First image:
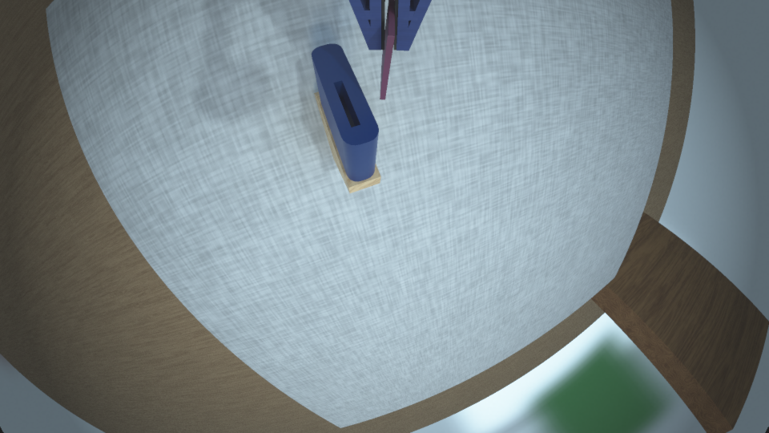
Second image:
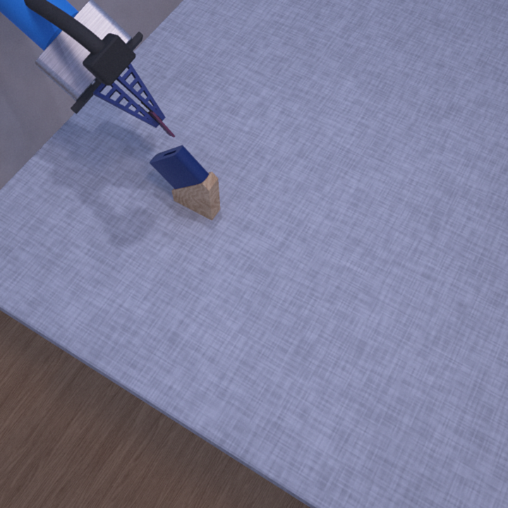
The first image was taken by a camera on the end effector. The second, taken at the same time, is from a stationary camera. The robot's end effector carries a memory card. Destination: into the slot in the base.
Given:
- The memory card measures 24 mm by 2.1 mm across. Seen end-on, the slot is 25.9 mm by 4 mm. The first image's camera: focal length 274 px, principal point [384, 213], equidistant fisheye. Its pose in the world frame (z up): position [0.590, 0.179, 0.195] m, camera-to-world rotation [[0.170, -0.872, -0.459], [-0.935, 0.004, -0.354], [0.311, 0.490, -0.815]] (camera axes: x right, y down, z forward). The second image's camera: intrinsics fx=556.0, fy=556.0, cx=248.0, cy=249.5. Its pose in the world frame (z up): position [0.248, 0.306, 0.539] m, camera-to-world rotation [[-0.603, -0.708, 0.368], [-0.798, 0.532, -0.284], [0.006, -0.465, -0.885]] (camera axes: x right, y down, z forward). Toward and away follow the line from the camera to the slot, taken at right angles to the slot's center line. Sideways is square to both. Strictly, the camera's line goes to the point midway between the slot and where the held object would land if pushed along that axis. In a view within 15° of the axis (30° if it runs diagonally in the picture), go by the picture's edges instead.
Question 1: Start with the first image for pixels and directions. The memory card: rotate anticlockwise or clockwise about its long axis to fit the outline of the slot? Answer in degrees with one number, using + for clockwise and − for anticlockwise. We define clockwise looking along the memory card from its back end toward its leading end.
-23
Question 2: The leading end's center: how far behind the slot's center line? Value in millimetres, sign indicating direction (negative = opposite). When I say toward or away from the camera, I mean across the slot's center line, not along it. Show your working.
The first image: leading end at [383, 77], slot at [346, 102]
The second image: leading end at [172, 135], slot at [169, 153]
Let g be the gap along the axis, d the offset away from the first image's camera, and s the offset to the right in the first image
s ≈ 15.2 mm
In the first image it looks 9.2 mm out along the axis: 0.61 g + 0.79 d - 0.08 s = 9.2
In the second image it looks 11.1 mm out along the axis: 0.97 g + 0.23 d + 0.03 s = 11.1
Solving: g = 9.6 mm, d = 5.8 mm
So: +5.8
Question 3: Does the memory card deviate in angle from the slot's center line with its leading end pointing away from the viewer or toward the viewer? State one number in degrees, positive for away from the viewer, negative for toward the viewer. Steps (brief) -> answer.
Leading end at [383, 77]
30 mm back along its center line: [391, 19]
If it were straight, that would be at [389, 19]
The difference has a component of 0.2 px away from the viewer
At about 1.66 px/mm, that's 0.2 / 1.66 = 0.1 mm
Its back end leans asin(0.1 / 30) = 0° that way
So: 0
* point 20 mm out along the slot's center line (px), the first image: [343, 70]
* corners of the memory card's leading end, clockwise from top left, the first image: [381, 58], [386, 58], [385, 100], [379, 99]
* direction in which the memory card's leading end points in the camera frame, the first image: [-0.08, 0.25, 0.96]
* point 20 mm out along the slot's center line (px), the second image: [156, 139]
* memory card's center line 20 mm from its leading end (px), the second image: [158, 121]
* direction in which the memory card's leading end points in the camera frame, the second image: [0.61, 0.66, 0.44]
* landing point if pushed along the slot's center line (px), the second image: [178, 142]
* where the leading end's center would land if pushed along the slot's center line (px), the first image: [381, 92]
